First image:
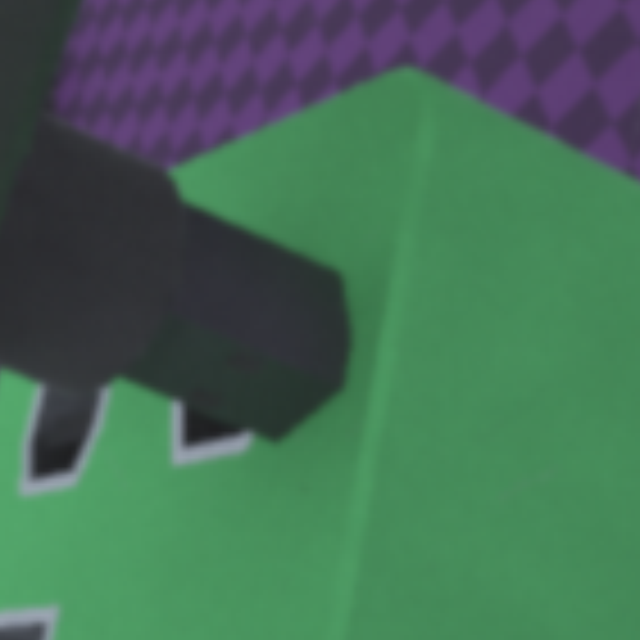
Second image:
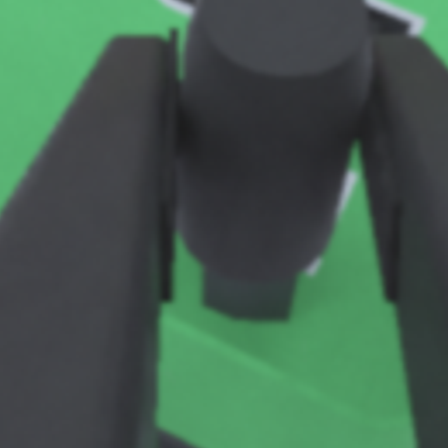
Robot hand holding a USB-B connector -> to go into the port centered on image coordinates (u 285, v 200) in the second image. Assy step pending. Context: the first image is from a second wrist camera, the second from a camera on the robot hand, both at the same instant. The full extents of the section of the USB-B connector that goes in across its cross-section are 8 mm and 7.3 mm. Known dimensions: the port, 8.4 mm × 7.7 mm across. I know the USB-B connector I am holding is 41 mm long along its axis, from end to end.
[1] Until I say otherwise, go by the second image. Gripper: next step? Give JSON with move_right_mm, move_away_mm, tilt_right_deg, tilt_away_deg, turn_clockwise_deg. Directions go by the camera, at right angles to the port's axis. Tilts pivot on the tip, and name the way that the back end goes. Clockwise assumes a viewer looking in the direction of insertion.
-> {"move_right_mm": 2.5, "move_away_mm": 7.5, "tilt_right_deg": 0, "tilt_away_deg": 0, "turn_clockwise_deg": 26}
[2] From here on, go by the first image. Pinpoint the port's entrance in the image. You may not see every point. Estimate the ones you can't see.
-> x=225, y=380
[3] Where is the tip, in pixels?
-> x=306, y=365
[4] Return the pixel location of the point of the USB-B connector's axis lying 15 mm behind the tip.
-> x=72, y=263
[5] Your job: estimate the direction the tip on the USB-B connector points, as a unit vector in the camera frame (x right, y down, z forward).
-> [0.87, 0.38, 0.31]
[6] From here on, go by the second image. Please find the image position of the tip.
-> x=244, y=275
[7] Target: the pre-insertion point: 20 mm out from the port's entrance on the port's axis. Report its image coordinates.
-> x=307, y=80
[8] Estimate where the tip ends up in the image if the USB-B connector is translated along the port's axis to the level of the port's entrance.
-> x=244, y=275
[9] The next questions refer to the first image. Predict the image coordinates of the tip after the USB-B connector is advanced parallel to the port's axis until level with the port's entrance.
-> x=308, y=366
